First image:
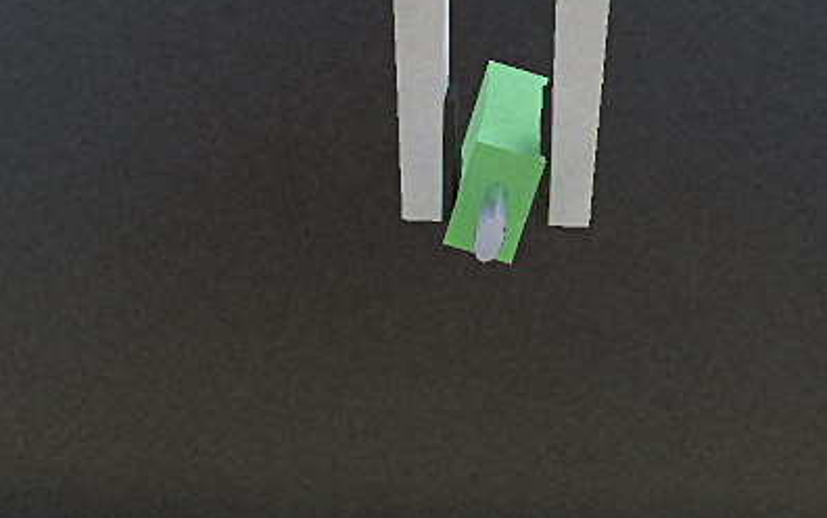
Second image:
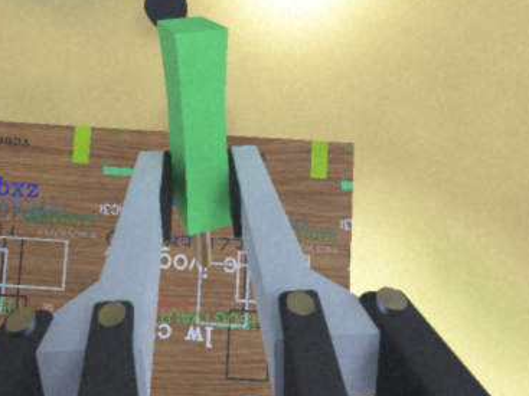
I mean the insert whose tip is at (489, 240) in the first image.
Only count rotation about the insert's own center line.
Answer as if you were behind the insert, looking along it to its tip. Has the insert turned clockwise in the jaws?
No
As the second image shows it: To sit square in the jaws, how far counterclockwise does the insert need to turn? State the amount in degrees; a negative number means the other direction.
-16
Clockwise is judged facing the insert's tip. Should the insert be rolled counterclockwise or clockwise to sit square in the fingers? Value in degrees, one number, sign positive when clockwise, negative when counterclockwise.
-16
